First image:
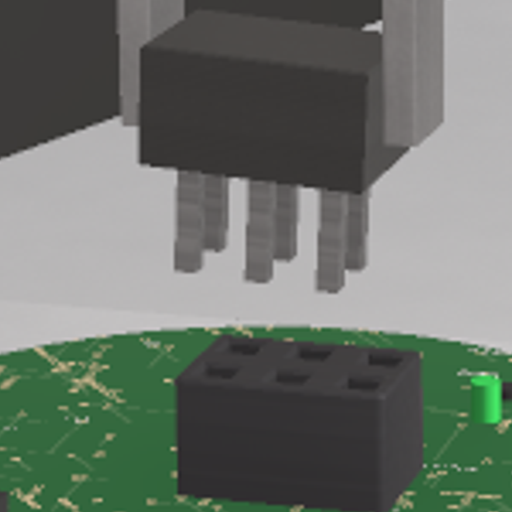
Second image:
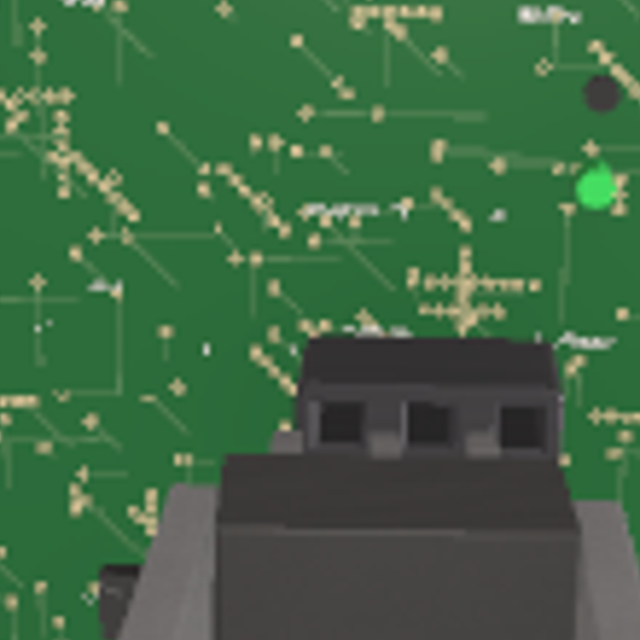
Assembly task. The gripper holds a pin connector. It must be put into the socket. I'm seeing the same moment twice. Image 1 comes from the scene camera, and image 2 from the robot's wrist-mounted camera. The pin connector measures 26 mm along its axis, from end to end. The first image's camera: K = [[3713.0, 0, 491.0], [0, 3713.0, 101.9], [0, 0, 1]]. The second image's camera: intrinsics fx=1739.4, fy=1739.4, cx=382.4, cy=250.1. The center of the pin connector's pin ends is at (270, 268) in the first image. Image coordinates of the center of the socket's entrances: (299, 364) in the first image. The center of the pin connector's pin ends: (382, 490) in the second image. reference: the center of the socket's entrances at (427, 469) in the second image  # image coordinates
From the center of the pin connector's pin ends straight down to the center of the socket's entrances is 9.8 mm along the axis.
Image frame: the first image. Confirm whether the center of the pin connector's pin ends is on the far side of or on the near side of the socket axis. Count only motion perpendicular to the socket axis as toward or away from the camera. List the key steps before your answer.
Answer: The first image: leading end at (270, 268), socket at (299, 364)
The second image: leading end at (382, 490), socket at (427, 469)
Let g be the gap along the axis, d the offset away from the first image's camera, and s the offset to the right in the first image
s ≈ -2.9 mm
In the first image it looks 10.4 mm out along the axis: 0.95 g + 0.33 d = 10.4
In the second image it looks 1.7 mm out along the axis: 0.4 g - 0.88 d - 0.26 s = 1.7
Solving: g = 9.8 mm, d = 3.4 mm
So: Far side

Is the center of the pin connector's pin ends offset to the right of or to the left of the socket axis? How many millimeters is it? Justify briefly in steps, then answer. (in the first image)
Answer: Leading end at (270, 268), socket at (299, 364)
Gap along the axis ≈ 9.8 mm
Pushed straight in, it lands at (272, 354)
Its miss has a component of 27.0 px left
Scale that way ≈ 9.24 px/mm
Offset = 27.0 / 9.24 = 2.9 mm
So: Left, 2.9 mm

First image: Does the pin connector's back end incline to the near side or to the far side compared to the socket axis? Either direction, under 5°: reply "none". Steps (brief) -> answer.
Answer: If it were straight, the pin connector would be seen about 72° from end-on
It's seen about 71° from end-on
Its back end leans 72 - 71 = 1° to the near side, so its leading end points to the far side
So: none
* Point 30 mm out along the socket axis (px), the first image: (295, 95)
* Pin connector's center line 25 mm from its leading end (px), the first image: (279, 45)
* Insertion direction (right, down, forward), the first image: [0.00, 0.97, 0.26]
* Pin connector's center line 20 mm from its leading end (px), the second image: (391, 605)
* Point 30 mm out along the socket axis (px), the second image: (428, 636)
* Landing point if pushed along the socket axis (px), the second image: (385, 444)
